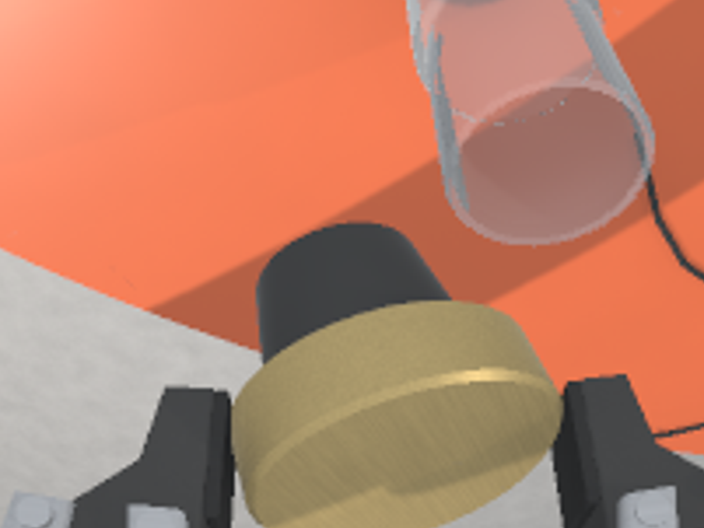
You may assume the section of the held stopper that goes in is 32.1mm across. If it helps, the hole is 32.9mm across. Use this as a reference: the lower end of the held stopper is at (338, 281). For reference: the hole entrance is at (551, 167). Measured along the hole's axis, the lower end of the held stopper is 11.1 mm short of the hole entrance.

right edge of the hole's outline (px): (644, 148)
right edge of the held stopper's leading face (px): (417, 256)
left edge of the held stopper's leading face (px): (258, 304)
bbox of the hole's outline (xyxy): [455, 86, 644, 238]
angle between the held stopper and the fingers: 16.5°
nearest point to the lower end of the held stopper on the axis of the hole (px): (564, 210)
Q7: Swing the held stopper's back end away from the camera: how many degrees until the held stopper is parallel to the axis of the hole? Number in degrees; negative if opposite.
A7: -4.8
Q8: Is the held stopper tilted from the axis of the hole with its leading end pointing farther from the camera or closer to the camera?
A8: closer
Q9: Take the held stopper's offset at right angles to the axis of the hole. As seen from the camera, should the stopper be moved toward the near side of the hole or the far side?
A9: near
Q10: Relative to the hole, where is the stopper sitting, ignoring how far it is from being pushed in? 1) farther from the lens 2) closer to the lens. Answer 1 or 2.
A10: 1
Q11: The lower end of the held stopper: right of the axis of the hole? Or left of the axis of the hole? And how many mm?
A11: left, 37 mm
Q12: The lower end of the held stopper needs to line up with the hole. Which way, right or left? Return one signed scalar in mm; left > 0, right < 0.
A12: -37
